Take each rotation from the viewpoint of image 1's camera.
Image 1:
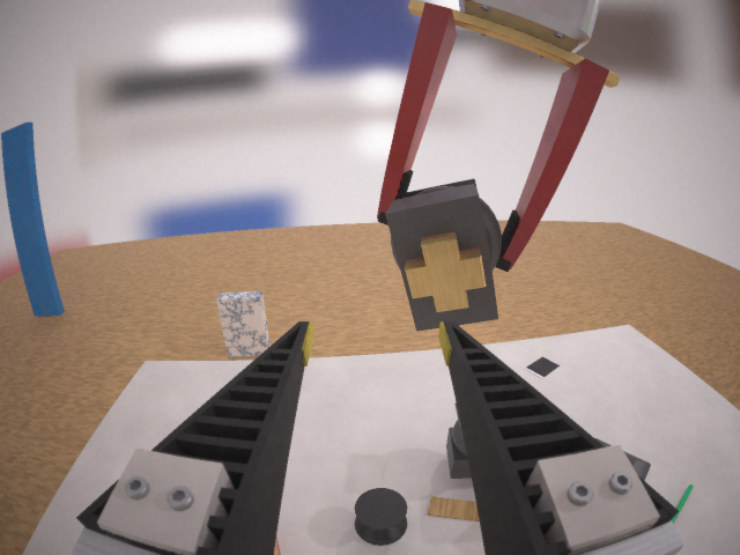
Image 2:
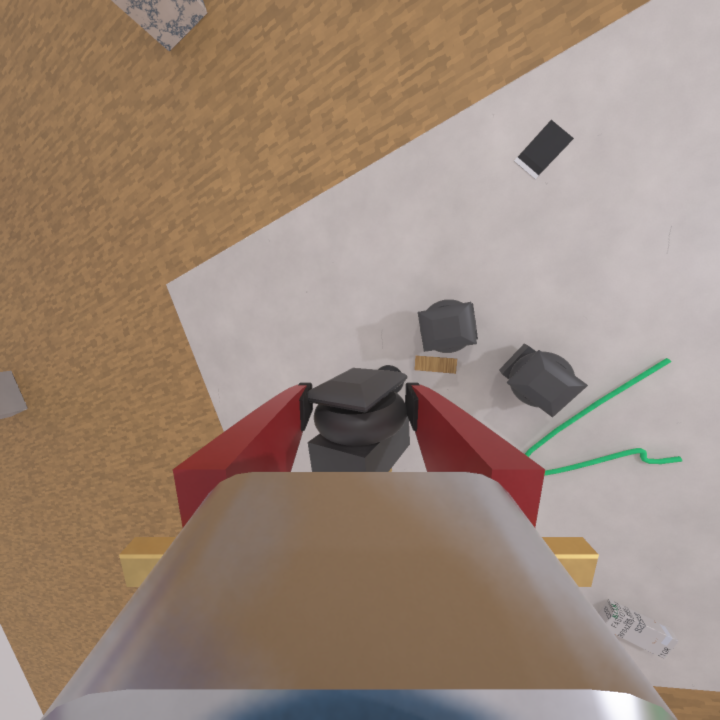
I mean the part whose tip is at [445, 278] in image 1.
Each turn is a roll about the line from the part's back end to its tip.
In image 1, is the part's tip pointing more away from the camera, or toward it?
toward
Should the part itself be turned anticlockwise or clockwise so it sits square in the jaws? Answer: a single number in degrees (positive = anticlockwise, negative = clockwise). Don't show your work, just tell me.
-32
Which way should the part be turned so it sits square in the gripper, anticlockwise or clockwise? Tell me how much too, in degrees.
clockwise, 32°
